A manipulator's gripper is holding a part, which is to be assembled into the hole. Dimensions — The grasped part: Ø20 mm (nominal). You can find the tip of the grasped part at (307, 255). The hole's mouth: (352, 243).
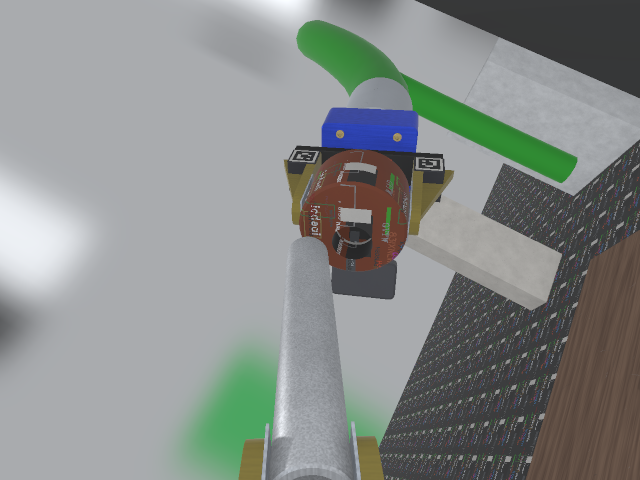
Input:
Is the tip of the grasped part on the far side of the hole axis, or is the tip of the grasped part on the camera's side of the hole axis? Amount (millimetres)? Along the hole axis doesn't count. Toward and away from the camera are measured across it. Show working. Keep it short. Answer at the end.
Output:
Leading end at (307, 255), hole at (352, 243)
Gap along the axis ≈ 12.7 mm
Pushed straight in, it lands at (312, 240)
Its miss has a component of 7.7 px away from the camera
Scale that way ≈ 1.56 px/mm
Offset = 7.7 / 1.56 = 4.9 mm
=> far side, 4.9 mm
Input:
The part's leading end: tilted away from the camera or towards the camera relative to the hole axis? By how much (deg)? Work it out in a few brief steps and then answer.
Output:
If it were straight, the part would be seen about 40° from end-on
It's seen about 25° from end-on
Its tail end leans 40 - 25 = 15° towards the camera, so its leading end points away from the camera
=> away, 15°
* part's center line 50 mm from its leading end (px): (308, 309)
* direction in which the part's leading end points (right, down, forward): [-0.03, -0.40, 0.92]
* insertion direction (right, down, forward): [0.19, -0.59, 0.78]
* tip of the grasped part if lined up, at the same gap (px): (348, 258)
